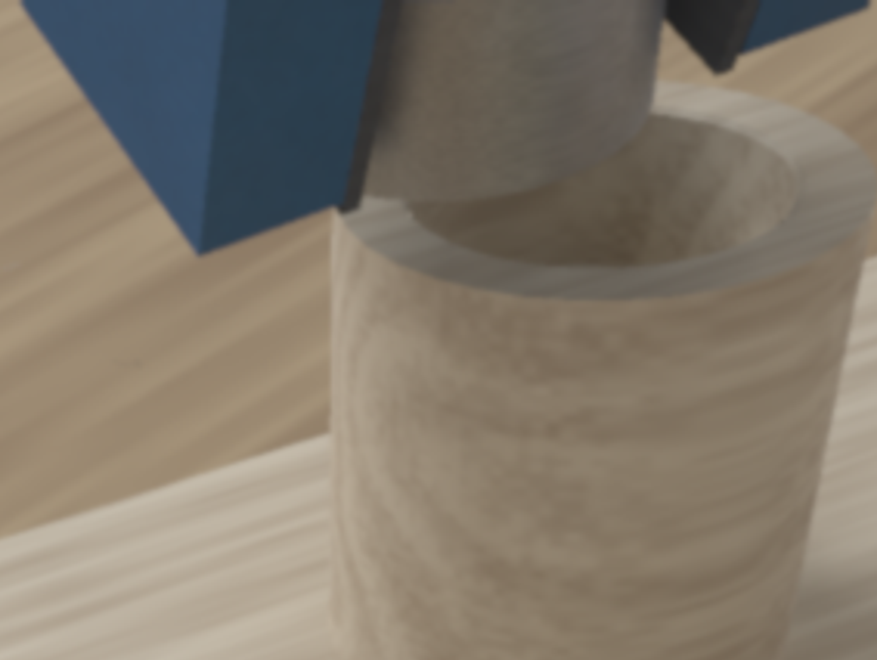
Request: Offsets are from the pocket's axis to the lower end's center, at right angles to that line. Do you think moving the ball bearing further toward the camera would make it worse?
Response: Yes
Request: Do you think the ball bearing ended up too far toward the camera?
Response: Yes
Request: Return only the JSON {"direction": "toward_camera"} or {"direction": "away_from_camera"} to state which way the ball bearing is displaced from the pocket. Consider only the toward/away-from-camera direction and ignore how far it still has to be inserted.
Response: {"direction": "toward_camera"}
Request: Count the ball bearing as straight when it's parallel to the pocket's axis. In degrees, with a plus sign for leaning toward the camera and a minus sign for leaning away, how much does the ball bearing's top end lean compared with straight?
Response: +6°
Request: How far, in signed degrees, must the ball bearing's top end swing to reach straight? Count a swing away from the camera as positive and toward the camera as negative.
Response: +6°
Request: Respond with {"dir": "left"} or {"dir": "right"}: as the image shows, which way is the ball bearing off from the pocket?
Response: {"dir": "left"}
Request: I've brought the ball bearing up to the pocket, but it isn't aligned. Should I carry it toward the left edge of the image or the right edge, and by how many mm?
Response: The right edge, 9.4 mm
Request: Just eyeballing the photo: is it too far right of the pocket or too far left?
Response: It's too far left.
